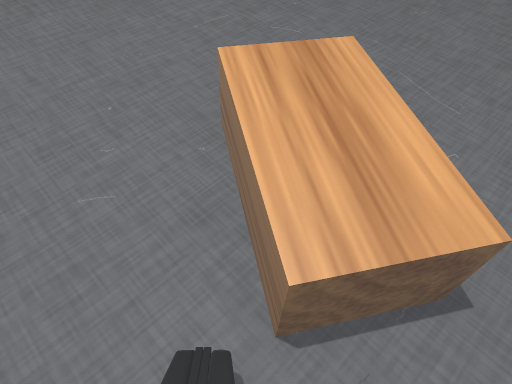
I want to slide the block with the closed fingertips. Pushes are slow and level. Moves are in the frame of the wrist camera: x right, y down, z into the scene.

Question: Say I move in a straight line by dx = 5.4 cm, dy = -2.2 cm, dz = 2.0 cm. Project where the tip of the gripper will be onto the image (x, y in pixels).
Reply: (378, 266)

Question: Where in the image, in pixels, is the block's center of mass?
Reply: (320, 162)

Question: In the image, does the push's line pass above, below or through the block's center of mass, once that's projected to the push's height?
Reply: Below it

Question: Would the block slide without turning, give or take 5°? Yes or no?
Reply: No
